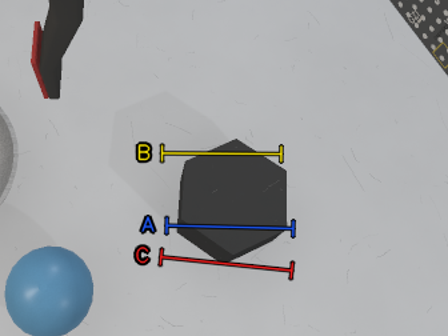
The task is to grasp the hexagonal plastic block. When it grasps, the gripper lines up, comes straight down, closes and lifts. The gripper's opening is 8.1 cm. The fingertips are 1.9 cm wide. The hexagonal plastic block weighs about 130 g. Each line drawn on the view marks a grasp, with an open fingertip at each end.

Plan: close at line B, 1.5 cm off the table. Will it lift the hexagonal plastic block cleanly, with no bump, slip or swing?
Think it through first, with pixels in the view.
Open fingertips: (162, 153) and (281, 153)
Way in: clear.
The fingers overlap it by 2.7 cm from their tips.
They meet a corner or a slope.
That's too steep for friction to hold.
Answer: No
